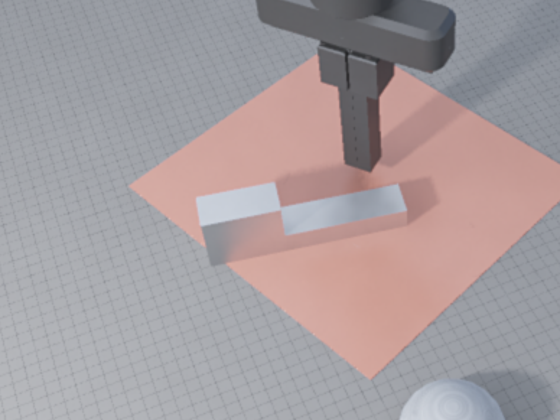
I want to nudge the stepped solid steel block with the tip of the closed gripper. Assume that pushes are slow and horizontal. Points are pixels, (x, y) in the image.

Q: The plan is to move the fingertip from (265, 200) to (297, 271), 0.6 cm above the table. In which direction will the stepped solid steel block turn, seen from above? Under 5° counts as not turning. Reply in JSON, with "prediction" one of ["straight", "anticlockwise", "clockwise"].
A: {"prediction": "anticlockwise"}
